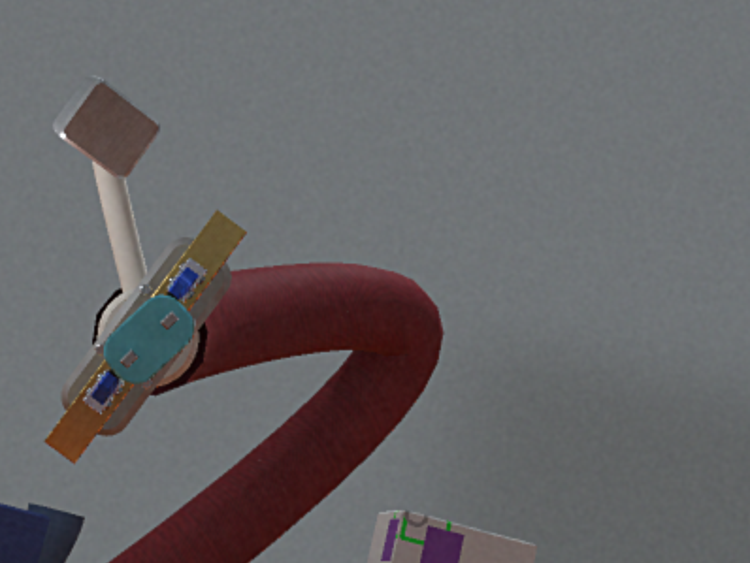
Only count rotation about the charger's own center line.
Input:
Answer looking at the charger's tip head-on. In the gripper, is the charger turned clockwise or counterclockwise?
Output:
clockwise
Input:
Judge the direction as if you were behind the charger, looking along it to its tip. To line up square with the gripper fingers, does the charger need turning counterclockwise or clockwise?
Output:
clockwise
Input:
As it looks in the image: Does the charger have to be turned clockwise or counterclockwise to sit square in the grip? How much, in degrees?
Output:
10° counterclockwise
